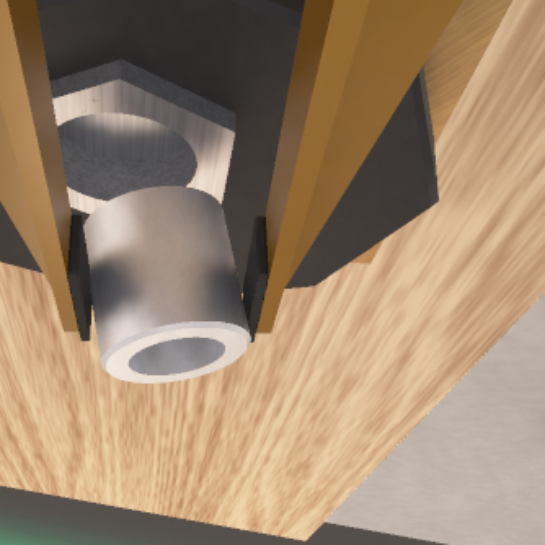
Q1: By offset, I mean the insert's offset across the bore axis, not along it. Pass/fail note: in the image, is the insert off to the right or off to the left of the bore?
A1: Off to the right
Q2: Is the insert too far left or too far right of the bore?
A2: right
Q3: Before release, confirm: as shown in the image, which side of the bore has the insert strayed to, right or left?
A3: Right
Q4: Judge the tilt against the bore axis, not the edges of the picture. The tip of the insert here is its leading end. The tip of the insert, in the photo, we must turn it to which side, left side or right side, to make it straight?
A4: right
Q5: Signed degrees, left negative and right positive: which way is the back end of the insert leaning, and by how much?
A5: +13°
